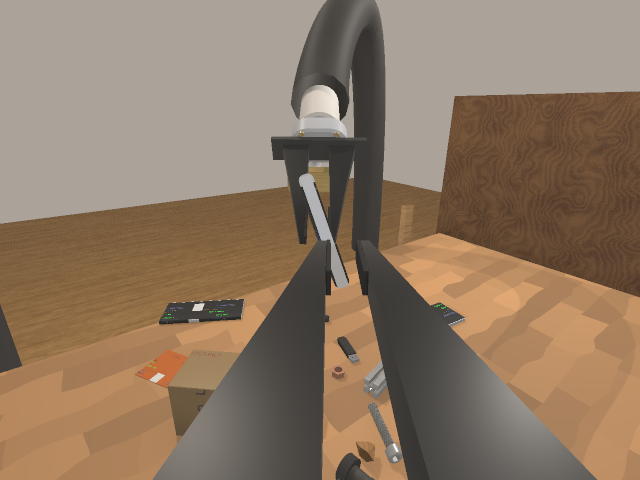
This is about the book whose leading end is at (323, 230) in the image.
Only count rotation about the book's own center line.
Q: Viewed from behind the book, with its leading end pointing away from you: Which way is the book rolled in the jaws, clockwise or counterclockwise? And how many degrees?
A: 19.7° clockwise

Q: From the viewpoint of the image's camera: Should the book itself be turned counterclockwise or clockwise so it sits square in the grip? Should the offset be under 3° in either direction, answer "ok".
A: Clockwise

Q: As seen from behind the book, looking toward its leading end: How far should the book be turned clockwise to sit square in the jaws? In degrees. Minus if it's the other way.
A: -19.7
